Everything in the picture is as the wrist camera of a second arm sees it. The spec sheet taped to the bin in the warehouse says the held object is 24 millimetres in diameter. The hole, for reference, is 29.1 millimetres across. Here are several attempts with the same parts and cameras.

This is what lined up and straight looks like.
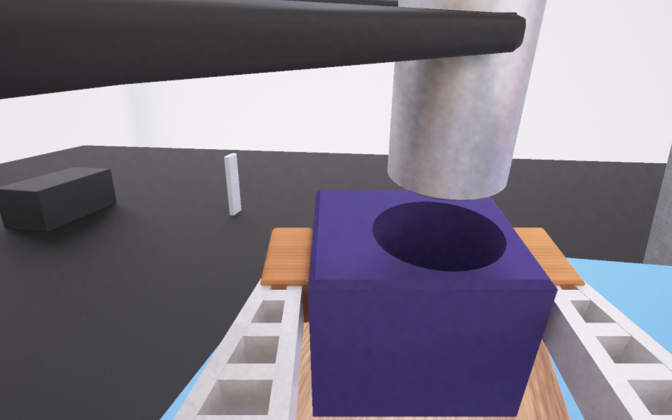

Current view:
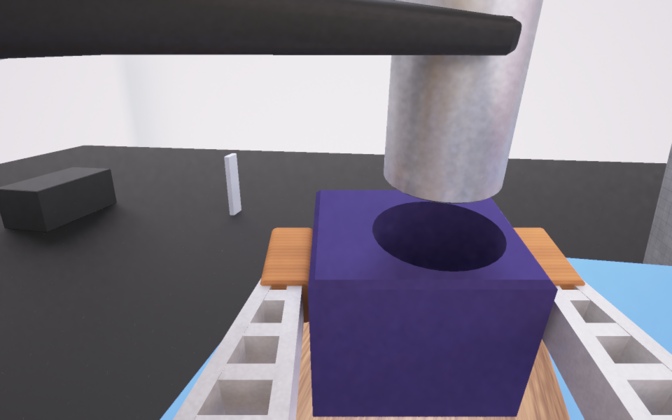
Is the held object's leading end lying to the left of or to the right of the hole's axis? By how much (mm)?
1 mm left

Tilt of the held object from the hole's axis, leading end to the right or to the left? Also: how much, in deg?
0 deg

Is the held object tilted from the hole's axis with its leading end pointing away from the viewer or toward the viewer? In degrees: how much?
1 deg away

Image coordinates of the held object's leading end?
(441, 177)

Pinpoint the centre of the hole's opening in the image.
(437, 231)

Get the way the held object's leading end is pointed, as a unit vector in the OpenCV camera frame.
[0.00, 0.87, 0.49]

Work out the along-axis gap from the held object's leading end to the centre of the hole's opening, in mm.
13

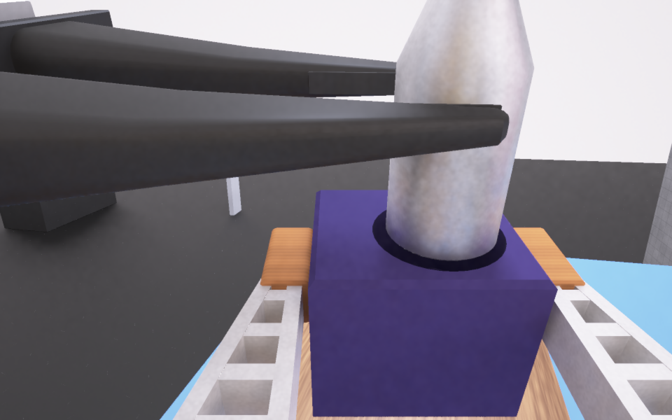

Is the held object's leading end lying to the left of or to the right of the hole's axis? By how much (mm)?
0 mm

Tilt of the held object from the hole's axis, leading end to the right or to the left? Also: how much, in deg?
0 deg

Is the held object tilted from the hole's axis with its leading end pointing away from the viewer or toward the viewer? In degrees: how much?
0 deg

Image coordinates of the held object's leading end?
(439, 230)

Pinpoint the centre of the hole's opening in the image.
(437, 231)

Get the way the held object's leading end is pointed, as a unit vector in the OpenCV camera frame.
[0.00, 0.88, 0.48]

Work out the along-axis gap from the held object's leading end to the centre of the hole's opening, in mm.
0

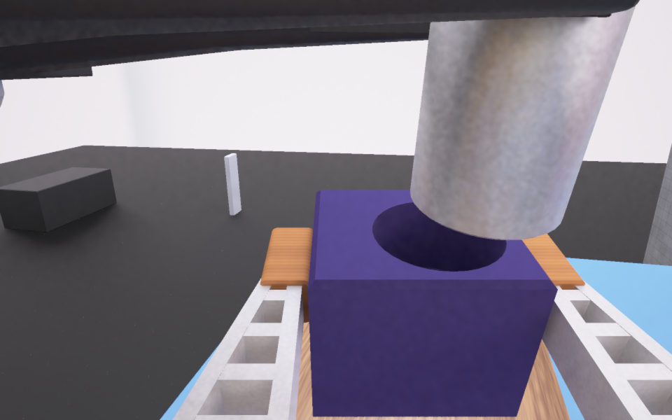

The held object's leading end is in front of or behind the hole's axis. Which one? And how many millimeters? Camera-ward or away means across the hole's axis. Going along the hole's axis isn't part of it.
16 mm in front

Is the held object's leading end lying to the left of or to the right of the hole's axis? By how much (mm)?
7 mm right

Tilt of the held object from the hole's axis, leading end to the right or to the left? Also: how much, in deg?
1 deg left

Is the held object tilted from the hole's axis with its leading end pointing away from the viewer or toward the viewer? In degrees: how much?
1 deg away

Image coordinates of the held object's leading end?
(482, 200)

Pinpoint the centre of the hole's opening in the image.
(437, 231)

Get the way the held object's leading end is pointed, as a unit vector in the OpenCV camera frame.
[-0.02, 0.86, 0.50]

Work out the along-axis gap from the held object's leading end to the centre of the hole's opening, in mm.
17

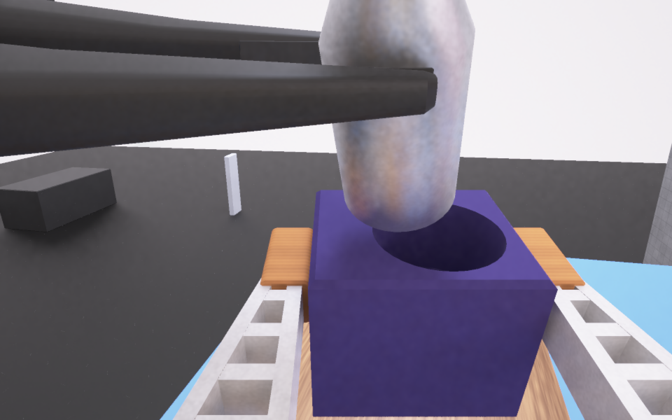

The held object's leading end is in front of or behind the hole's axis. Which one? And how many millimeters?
1 mm behind

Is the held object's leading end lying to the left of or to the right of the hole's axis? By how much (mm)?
9 mm left

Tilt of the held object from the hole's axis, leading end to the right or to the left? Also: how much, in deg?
3 deg right

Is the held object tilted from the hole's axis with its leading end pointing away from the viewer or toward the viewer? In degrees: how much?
21 deg away

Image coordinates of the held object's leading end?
(398, 190)

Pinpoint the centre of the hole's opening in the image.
(437, 231)

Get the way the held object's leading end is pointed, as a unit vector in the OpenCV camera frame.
[0.13, 0.66, 0.74]

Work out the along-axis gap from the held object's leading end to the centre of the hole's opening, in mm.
9

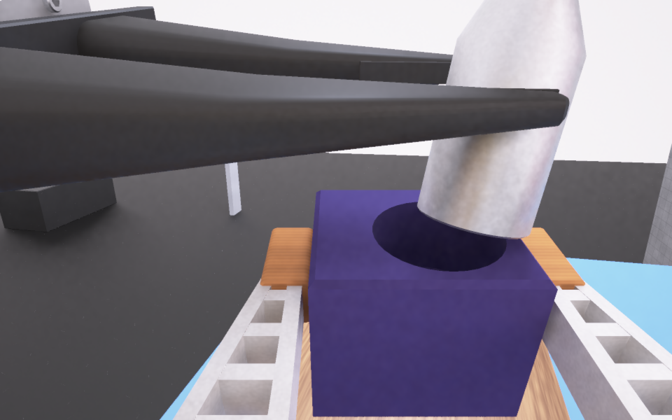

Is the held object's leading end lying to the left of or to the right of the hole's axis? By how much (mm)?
7 mm right

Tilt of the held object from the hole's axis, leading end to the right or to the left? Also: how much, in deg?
5 deg left

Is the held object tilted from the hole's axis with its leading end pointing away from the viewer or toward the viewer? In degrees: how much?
16 deg toward

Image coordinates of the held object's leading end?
(471, 219)

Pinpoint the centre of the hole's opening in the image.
(437, 231)

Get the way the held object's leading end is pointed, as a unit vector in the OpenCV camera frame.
[-0.18, 0.95, 0.25]

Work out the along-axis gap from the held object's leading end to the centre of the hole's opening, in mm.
3

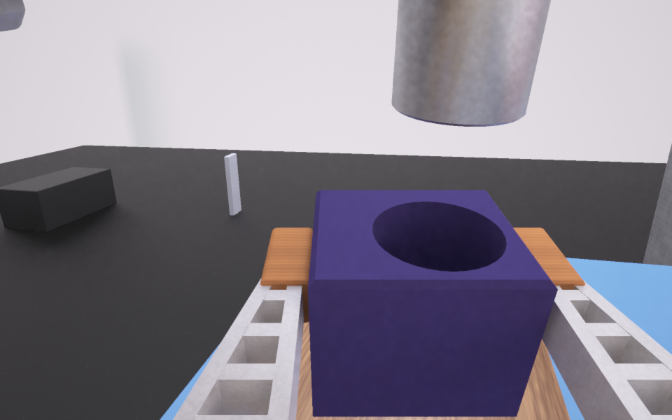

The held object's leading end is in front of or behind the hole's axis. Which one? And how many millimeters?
2 mm in front

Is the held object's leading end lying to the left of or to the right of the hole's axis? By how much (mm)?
0 mm

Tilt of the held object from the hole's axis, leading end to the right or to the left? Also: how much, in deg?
0 deg

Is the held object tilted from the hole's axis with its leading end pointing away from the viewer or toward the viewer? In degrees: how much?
0 deg

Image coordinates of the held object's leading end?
(456, 107)

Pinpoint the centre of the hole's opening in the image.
(437, 231)

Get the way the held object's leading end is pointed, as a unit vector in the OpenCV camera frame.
[0.00, 0.88, 0.48]

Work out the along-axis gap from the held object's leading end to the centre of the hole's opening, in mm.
28

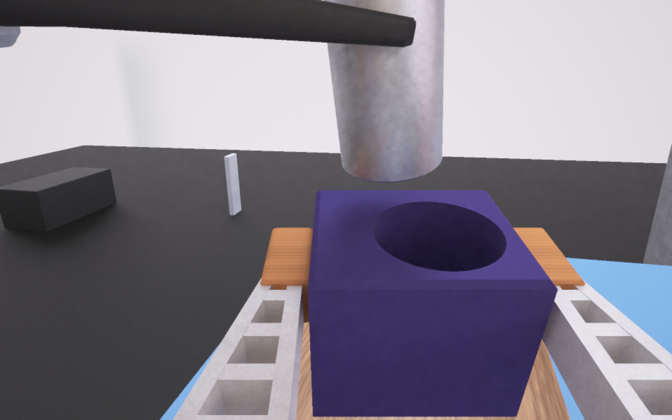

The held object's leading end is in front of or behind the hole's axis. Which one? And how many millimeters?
13 mm behind

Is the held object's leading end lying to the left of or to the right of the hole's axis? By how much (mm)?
12 mm left

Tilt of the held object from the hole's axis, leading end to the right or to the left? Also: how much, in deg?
6 deg right

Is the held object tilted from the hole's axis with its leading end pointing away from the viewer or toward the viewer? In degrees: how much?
4 deg away

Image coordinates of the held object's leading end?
(391, 159)

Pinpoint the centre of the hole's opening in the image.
(437, 231)

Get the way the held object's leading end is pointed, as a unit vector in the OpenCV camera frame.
[0.12, 0.85, 0.52]

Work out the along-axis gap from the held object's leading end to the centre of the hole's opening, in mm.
11
